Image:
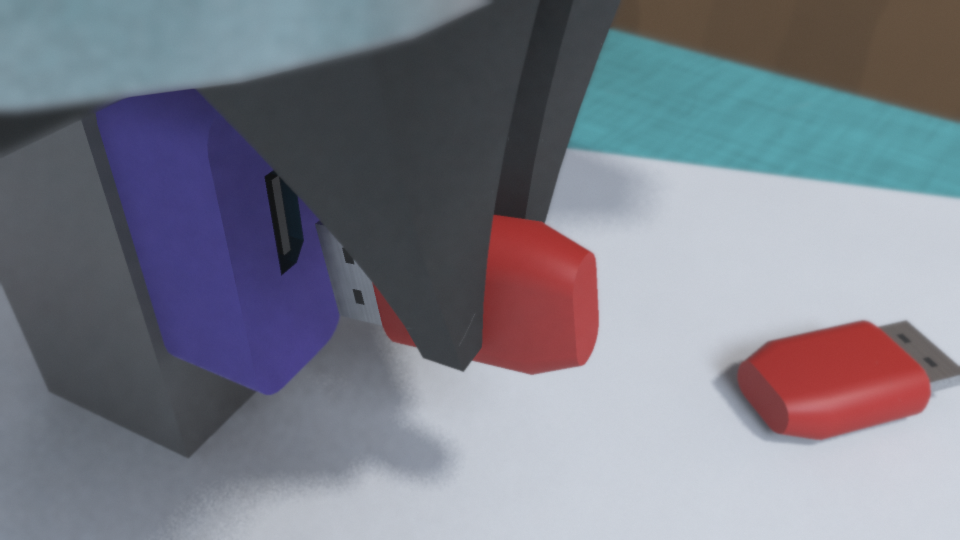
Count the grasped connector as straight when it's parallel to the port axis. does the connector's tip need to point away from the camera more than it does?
no
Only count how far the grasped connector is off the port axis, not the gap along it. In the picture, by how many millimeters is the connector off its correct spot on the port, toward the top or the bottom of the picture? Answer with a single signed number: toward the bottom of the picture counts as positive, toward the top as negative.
+3.3 mm
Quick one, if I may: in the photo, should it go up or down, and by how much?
Up, 3.3 mm
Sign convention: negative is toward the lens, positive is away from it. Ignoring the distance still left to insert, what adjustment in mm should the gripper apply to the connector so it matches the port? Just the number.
-5.0
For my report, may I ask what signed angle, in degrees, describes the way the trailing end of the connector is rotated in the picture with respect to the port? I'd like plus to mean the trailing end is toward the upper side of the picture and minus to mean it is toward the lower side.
+6.4°
